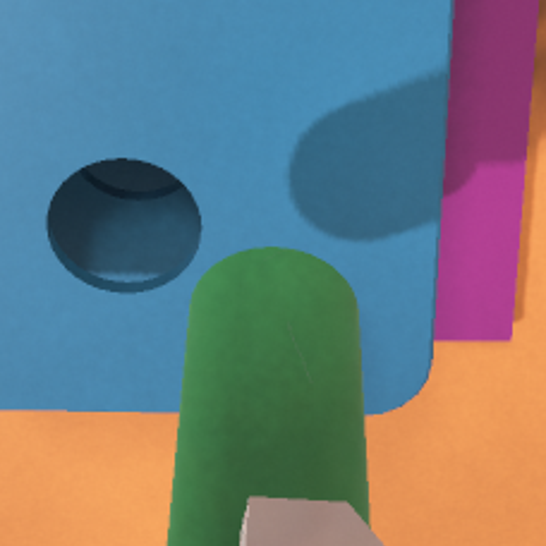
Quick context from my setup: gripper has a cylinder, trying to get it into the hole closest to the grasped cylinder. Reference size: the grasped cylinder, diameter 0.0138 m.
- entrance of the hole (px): (124, 227)
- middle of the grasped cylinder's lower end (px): (273, 314)
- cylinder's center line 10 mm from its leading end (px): (271, 405)
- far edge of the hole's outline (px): (121, 293)
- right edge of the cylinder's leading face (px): (358, 320)
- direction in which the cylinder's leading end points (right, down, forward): [0.06, -0.45, 0.89]
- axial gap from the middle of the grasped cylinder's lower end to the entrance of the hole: 14.3 mm
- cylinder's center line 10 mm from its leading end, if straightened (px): (276, 393)
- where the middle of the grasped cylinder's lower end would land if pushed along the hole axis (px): (271, 220)
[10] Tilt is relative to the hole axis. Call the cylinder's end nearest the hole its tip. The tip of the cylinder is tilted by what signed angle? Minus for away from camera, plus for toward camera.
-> +7°
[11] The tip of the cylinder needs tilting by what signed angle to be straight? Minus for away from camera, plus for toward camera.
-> -7°
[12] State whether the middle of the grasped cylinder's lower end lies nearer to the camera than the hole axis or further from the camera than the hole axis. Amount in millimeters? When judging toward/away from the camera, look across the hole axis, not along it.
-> 1.6 mm nearer
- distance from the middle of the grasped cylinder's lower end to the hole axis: 13.4 mm
